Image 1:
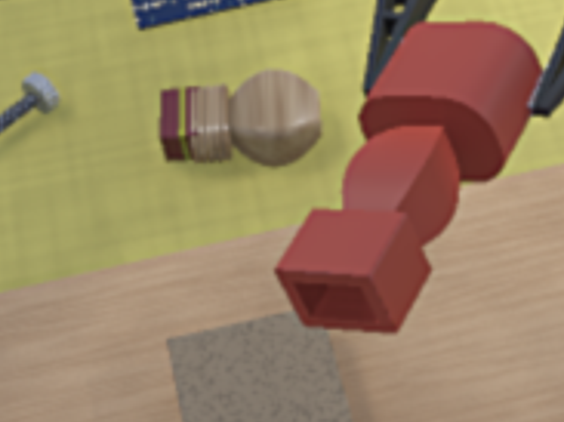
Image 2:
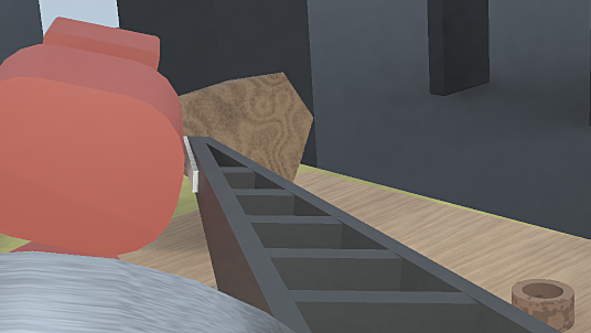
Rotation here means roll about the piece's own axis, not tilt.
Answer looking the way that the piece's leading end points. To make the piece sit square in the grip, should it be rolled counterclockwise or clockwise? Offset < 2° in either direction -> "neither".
Counterclockwise
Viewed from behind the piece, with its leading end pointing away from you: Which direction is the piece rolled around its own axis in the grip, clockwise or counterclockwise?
Clockwise
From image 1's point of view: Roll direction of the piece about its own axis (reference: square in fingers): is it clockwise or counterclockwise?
Counterclockwise
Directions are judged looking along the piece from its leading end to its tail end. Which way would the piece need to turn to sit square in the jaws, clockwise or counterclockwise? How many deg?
10° clockwise
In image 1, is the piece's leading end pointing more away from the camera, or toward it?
Toward
